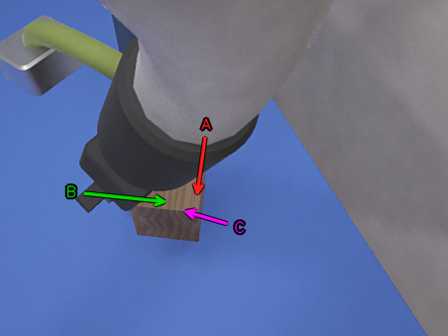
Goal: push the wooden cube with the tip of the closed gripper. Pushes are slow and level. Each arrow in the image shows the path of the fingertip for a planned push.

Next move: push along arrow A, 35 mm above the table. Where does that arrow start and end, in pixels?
From [205, 138] to [197, 192]

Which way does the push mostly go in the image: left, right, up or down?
down

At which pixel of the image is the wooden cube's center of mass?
[170, 196]

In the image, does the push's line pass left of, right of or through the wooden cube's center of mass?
Right of it

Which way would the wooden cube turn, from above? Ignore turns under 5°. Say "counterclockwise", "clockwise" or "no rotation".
clockwise
